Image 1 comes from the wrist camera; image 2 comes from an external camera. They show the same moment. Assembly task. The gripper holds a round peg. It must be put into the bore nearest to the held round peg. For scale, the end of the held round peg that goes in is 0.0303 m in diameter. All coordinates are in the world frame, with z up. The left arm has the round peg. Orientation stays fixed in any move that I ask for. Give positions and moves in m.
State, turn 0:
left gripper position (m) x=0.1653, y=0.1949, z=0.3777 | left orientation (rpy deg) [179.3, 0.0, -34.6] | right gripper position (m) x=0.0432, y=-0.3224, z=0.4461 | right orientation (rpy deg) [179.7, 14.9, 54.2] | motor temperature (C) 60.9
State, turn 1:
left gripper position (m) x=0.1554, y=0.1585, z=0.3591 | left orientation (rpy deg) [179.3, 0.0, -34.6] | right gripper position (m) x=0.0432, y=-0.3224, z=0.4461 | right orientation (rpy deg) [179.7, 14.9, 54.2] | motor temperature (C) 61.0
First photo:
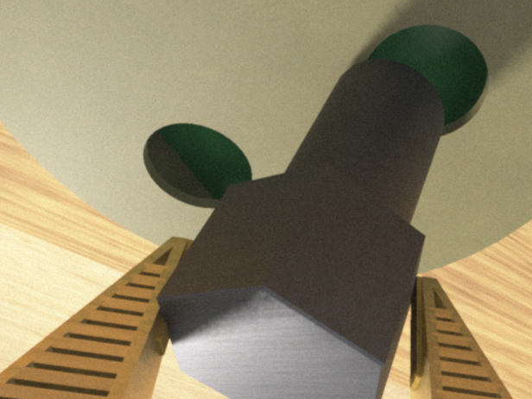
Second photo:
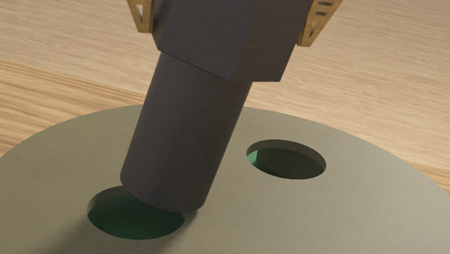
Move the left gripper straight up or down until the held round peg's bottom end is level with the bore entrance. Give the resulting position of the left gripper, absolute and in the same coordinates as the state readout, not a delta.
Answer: x=0.1554, y=0.1585, z=0.3545
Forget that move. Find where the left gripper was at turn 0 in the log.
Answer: x=0.1653, y=0.1949, z=0.3777
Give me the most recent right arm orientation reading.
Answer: [179.7, 14.9, 54.2]
